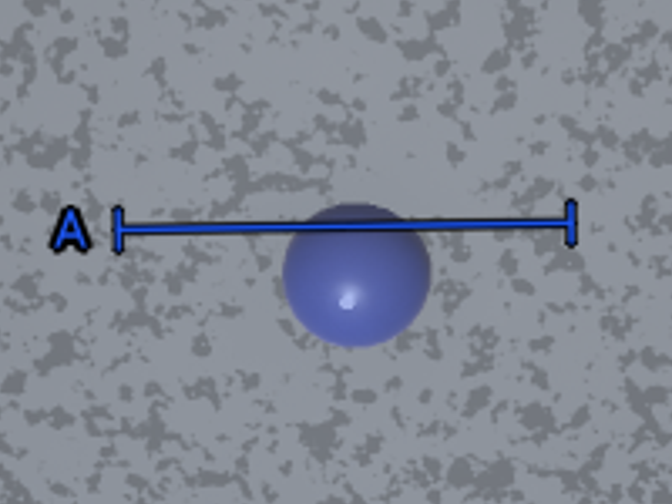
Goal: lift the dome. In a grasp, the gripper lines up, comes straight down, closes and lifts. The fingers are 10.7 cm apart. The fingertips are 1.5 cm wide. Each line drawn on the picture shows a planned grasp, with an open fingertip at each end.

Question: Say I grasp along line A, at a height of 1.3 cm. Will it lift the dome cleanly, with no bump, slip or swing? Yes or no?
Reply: No
